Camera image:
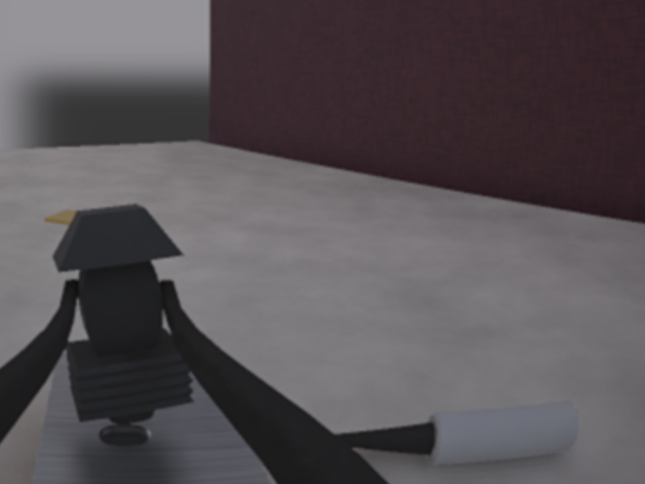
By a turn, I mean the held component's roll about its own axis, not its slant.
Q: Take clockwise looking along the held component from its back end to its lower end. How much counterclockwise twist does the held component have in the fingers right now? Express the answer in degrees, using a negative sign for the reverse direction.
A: 10

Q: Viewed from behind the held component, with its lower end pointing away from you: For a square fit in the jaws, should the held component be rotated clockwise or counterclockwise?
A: clockwise

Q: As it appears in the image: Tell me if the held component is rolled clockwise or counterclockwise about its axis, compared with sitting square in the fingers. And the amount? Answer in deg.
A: counterclockwise, 10°
